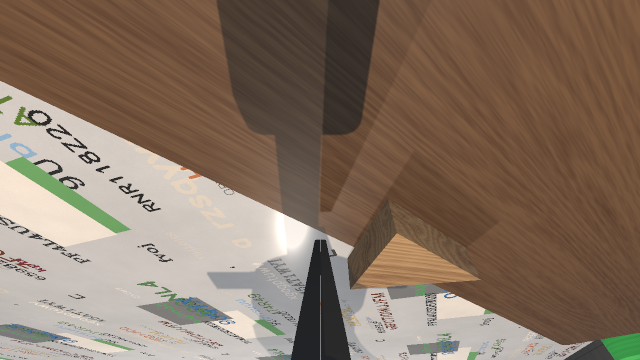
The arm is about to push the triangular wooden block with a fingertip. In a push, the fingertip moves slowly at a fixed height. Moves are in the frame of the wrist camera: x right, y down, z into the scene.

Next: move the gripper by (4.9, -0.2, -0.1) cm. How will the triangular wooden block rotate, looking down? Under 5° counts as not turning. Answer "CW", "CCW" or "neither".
CW
